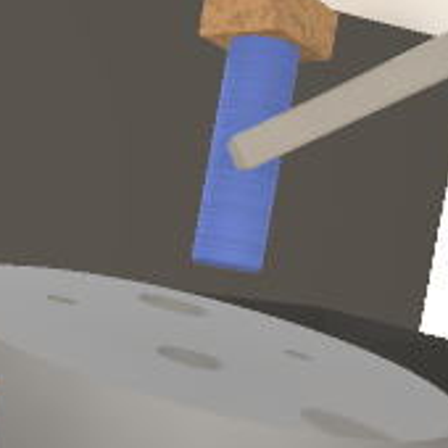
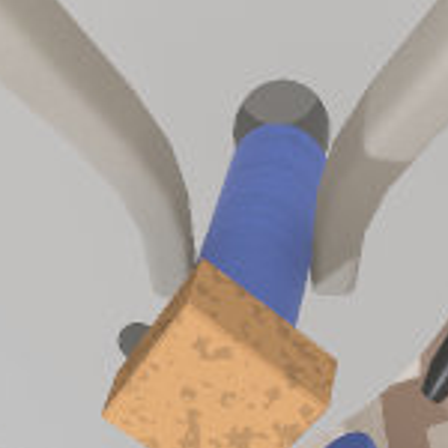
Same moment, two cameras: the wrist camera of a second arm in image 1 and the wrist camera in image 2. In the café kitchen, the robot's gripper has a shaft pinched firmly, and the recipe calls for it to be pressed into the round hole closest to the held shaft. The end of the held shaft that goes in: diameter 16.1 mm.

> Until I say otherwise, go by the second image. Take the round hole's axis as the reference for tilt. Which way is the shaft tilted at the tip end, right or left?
Right

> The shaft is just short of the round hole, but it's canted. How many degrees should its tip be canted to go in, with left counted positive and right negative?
+9.9°

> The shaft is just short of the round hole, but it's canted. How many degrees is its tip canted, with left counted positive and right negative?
-9.9°

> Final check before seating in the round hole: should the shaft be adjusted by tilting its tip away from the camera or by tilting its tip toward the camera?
It should be adjusted by tilting its tip 4.3° away from the camera.

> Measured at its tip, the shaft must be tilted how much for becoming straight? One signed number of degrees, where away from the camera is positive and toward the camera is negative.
+4.3°

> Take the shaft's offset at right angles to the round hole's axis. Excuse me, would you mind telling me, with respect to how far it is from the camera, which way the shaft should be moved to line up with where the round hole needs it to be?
Farther from the camera

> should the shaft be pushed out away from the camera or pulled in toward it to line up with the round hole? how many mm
pushed out away from the camera, 2.5 mm
